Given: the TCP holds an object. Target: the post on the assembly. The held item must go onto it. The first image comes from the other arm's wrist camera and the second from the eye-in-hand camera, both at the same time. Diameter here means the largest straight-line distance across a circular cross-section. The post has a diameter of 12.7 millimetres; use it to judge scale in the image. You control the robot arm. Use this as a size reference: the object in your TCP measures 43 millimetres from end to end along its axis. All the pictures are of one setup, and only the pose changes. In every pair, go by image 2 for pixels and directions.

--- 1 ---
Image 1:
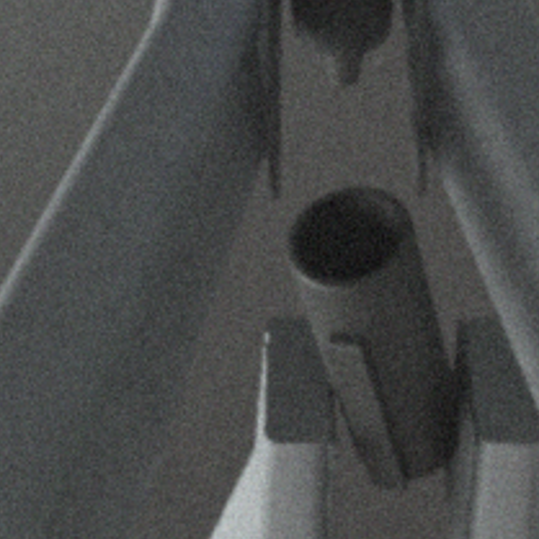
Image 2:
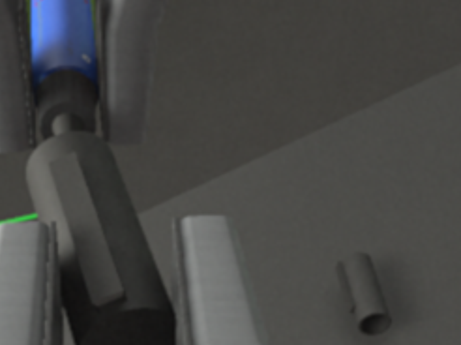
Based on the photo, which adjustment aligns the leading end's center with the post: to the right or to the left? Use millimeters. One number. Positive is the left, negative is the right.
0
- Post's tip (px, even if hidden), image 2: [69, 148]
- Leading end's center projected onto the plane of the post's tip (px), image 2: [66, 111]
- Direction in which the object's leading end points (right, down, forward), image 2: [-0.21, -0.72, 0.67]
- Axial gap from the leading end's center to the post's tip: 18 mm

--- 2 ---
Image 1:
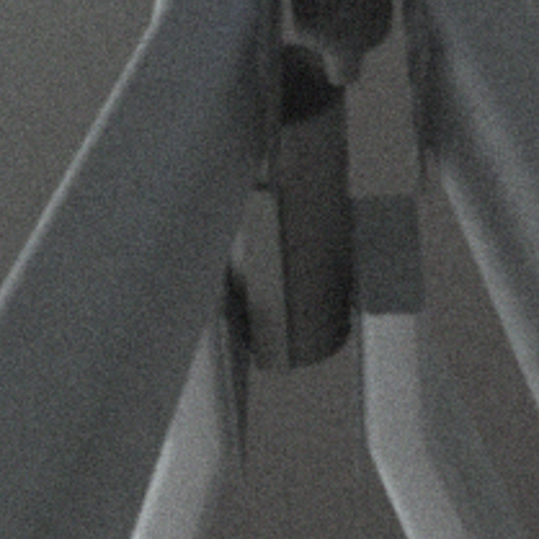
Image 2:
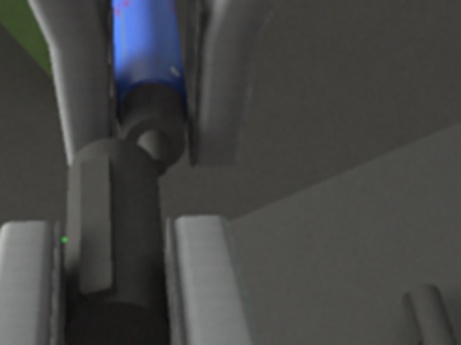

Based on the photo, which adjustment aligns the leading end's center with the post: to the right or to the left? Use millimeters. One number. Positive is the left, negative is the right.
-8
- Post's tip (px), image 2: [156, 168]
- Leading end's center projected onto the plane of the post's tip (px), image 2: [112, 171]
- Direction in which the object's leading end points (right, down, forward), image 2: [0.01, -0.68, 0.74]
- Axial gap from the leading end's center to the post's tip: 1 mm
